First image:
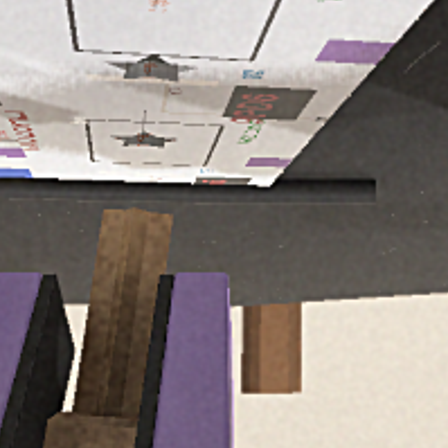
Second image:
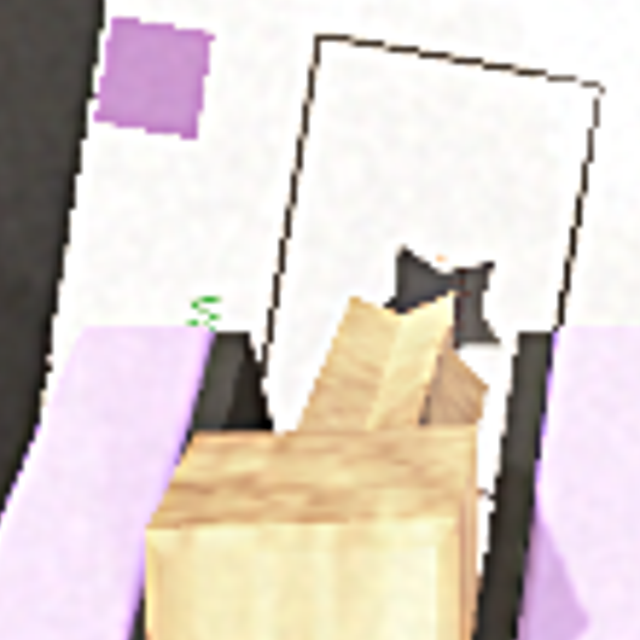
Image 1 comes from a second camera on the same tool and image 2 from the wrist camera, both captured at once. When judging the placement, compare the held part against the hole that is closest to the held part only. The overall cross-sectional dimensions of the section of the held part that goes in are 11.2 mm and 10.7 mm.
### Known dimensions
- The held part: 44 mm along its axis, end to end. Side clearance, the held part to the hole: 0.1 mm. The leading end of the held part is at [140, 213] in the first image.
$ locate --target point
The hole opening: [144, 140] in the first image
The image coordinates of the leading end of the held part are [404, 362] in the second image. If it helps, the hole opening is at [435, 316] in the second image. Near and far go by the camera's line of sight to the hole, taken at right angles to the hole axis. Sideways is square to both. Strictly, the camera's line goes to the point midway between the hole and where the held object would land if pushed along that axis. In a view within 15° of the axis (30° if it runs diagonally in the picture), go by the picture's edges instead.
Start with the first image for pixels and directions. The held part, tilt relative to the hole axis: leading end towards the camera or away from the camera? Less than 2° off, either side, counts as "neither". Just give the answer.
neither

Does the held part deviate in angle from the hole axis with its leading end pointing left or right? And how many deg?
5° right

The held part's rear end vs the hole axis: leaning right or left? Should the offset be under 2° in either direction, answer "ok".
left

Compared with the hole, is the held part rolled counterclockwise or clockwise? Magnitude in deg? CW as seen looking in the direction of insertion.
10° counterclockwise

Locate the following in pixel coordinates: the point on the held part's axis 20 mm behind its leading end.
[121, 343]

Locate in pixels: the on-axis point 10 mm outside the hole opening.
[140, 200]

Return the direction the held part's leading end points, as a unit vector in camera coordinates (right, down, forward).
[0.09, -0.94, 0.34]

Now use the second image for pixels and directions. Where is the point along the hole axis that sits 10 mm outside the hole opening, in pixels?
[408, 362]

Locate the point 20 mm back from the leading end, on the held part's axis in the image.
[366, 481]

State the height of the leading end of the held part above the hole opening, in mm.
12.0

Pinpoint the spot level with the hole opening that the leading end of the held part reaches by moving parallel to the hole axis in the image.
[437, 307]

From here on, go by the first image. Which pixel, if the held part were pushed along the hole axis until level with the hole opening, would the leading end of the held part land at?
[144, 141]
